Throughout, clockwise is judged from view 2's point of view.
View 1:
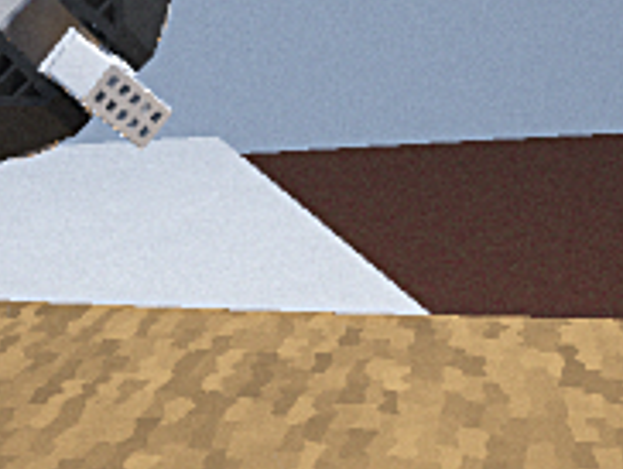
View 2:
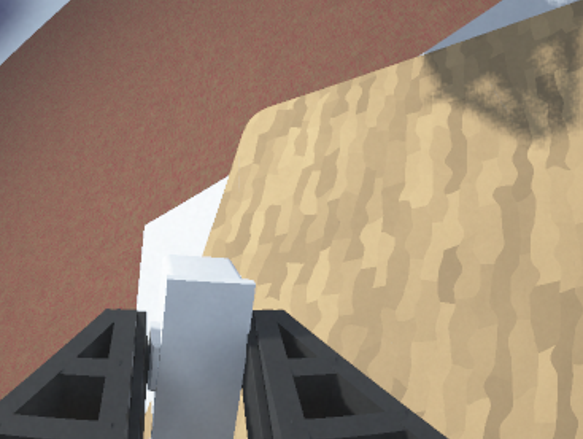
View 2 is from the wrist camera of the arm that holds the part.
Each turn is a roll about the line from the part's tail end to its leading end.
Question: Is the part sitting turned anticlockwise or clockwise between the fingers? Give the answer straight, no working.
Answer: Clockwise

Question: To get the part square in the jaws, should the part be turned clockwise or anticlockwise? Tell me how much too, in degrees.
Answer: 5° anticlockwise

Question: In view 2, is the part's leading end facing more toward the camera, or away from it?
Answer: Away
